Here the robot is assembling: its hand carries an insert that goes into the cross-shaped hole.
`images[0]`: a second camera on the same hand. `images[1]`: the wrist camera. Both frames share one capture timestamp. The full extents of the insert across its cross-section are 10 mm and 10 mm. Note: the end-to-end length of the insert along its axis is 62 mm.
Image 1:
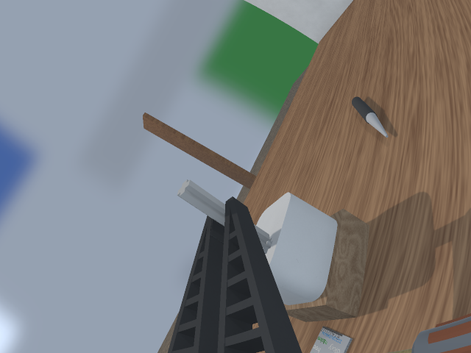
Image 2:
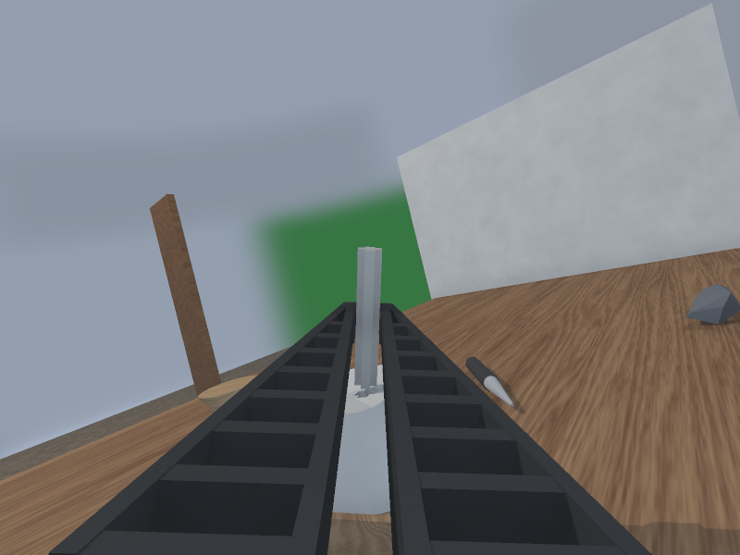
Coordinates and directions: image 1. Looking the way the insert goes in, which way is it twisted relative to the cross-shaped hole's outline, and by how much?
Counterclockwise, 23°
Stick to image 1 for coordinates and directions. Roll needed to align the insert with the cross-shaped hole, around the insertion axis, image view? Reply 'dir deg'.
cw 23
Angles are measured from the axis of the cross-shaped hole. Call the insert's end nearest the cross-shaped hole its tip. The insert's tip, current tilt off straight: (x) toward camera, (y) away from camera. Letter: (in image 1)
y
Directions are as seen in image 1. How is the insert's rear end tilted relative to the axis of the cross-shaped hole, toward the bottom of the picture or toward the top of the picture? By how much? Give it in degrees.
4° up
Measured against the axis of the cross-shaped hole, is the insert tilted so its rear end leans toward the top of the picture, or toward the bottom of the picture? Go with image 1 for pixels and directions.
up
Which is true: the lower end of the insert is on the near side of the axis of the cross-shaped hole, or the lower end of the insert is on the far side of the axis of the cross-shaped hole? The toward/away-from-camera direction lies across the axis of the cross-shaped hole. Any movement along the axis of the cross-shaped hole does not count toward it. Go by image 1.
far side
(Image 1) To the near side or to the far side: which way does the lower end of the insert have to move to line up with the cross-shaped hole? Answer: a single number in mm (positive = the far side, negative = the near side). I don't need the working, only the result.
-2
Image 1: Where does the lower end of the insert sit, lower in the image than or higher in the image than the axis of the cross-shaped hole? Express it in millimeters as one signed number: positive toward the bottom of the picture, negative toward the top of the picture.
-2
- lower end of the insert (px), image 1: (263, 240)
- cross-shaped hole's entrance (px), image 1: (267, 246)
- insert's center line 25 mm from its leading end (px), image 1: (234, 221)
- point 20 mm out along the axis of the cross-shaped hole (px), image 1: (239, 232)
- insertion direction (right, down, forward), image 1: [0.86, 0.50, 0.11]
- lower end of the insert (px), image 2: (365, 383)
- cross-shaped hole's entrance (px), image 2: (366, 392)
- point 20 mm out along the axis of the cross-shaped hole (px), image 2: (356, 348)
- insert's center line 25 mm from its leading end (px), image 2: (367, 331)
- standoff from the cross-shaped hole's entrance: 3 mm
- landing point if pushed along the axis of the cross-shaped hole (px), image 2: (367, 390)
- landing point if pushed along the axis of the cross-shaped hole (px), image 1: (267, 243)
